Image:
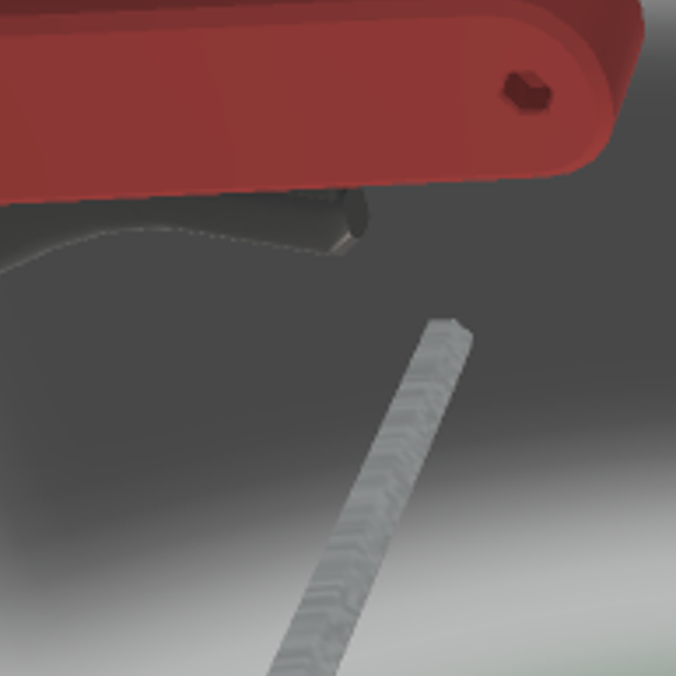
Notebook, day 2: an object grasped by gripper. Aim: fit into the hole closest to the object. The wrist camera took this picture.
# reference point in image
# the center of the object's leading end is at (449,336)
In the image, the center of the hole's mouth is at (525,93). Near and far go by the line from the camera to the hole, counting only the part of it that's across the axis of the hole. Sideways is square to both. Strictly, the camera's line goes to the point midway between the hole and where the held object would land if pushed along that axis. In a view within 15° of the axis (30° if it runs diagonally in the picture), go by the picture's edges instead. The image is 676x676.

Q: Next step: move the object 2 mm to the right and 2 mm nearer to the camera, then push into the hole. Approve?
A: No. That move goes the wrong way. Swing the object's tail end 5.3° further from the camera, pivoting on its tip. Move the object 2 mm to the left and 2 mm nearer to the camera. Then push it straight in.
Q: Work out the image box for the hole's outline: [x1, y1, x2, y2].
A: [501, 73, 549, 112]
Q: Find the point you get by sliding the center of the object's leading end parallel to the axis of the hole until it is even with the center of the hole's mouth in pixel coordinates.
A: (541,118)
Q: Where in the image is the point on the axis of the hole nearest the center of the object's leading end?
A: (428,309)
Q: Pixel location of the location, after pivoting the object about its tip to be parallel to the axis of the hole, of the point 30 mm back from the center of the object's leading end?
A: (310,664)
